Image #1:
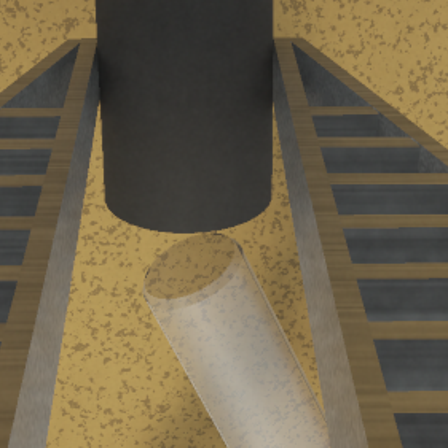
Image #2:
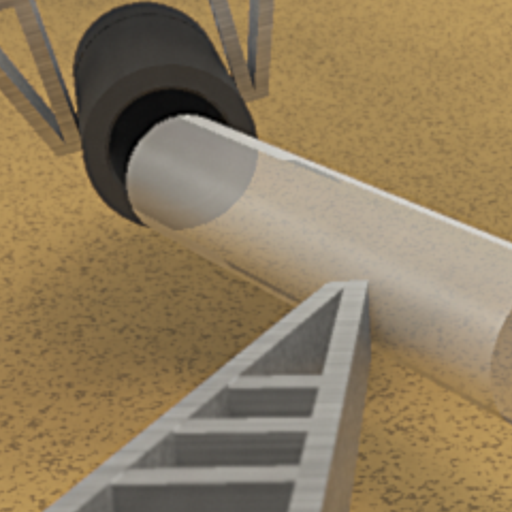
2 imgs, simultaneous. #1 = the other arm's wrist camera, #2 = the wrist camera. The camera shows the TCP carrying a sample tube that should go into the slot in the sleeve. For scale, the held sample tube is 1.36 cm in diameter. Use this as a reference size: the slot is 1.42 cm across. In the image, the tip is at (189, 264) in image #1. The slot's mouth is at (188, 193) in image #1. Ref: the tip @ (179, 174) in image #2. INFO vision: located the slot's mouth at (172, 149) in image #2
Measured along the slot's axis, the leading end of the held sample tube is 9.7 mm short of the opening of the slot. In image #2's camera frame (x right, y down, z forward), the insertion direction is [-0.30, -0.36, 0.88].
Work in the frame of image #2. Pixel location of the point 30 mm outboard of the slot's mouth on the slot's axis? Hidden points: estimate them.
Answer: (199, 233)
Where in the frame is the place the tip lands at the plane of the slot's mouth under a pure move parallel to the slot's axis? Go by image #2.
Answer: (171, 149)
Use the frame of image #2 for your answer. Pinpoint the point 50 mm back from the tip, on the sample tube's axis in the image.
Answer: (462, 308)
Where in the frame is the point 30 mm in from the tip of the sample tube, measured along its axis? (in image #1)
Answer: (279, 435)
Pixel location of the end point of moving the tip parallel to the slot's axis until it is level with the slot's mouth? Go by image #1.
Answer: (187, 193)
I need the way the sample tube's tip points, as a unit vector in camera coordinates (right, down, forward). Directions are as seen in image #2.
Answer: [-0.65, -0.29, 0.70]
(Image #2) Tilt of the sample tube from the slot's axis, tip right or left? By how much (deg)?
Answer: Left, 23°
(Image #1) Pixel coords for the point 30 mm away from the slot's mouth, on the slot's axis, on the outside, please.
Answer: (192, 402)
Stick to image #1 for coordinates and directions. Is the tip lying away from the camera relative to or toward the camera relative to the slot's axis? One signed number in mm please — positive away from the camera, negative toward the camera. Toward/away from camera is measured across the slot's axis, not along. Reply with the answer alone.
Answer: 0.0
